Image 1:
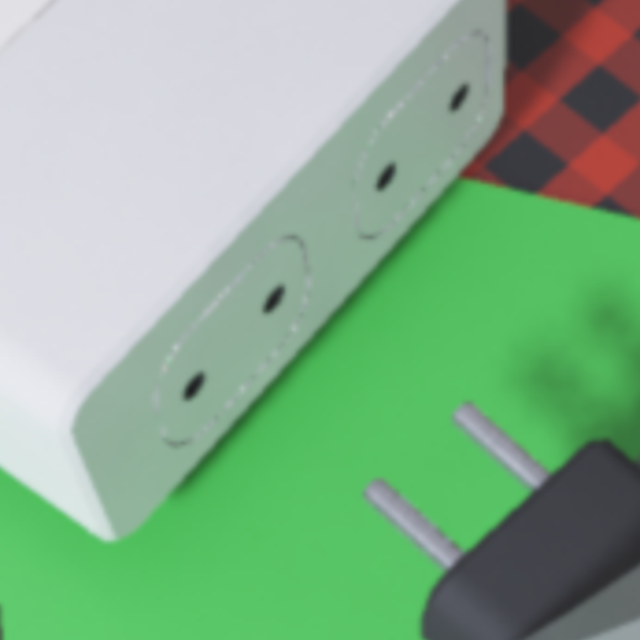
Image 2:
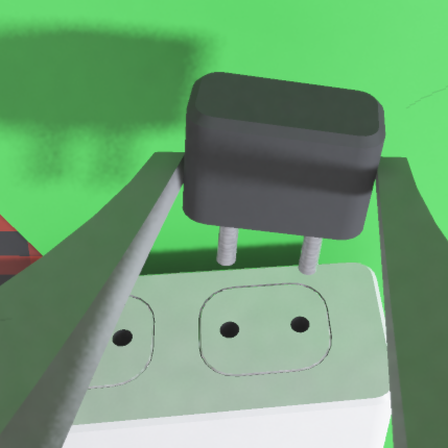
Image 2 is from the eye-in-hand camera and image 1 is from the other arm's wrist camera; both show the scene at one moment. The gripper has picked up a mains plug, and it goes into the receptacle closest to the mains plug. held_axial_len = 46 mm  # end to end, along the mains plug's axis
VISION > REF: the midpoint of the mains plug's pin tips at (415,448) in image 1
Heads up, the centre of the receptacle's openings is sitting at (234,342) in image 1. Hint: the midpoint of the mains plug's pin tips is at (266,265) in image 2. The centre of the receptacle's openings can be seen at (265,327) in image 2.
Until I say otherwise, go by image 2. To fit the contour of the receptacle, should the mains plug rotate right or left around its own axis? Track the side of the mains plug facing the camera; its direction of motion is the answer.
Right
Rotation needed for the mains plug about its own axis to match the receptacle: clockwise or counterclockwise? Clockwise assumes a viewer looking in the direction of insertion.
Counterclockwise
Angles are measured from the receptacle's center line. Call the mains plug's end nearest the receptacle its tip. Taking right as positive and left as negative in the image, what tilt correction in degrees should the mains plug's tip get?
6°
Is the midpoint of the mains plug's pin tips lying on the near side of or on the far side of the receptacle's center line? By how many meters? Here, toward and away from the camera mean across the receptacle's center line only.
0.006 m to the near side
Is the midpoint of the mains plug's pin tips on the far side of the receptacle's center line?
No
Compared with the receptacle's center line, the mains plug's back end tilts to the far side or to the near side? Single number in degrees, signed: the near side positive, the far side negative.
-6
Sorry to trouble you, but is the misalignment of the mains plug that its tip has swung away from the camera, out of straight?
No
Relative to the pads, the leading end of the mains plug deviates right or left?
Left
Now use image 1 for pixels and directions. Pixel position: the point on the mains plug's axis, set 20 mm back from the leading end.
(515,538)
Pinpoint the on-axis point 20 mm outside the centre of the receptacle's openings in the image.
(338,412)
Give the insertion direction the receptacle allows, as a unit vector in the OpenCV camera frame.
[-0.81, -0.56, 0.20]
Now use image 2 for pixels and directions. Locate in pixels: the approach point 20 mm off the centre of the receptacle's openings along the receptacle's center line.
(264,282)
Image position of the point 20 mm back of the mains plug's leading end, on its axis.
(275,201)
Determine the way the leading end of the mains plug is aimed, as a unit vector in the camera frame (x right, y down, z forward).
[-0.16, 0.77, 0.62]
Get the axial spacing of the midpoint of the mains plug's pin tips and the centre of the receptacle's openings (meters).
0.035
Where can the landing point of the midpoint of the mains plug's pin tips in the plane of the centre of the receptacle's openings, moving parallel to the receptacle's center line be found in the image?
(266,346)
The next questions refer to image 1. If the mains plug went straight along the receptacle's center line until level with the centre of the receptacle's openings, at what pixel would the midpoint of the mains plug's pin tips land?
(229,322)
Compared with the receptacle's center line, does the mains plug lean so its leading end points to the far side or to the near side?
Near side
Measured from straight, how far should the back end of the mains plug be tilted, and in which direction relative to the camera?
3°, toward the camera
